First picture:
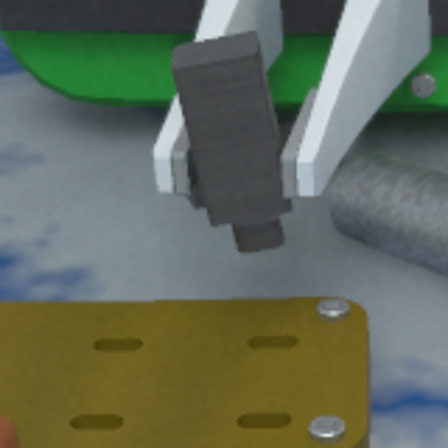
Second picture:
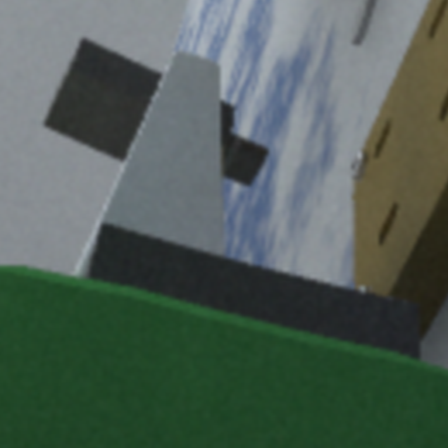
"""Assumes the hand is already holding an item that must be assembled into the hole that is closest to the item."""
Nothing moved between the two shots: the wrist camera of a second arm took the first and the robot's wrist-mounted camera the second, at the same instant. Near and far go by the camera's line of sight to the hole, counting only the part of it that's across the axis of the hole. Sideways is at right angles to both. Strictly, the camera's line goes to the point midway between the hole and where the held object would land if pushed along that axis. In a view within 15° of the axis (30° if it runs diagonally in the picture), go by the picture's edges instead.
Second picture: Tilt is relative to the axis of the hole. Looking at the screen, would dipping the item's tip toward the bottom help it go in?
No
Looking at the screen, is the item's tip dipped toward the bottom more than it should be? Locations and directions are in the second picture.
Yes
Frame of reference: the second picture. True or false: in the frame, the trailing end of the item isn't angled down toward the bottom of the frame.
True
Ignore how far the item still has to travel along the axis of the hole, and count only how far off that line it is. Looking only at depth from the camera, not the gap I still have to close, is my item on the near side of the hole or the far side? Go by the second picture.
It's on the far side.
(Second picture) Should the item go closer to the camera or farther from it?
Closer
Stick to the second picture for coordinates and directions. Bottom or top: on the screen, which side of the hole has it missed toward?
top
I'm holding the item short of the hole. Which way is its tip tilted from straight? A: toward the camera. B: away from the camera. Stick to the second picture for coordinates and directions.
B
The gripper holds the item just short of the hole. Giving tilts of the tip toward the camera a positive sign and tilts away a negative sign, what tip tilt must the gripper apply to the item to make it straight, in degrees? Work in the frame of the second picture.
+4°
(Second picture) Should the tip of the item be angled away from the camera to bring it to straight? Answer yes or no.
no
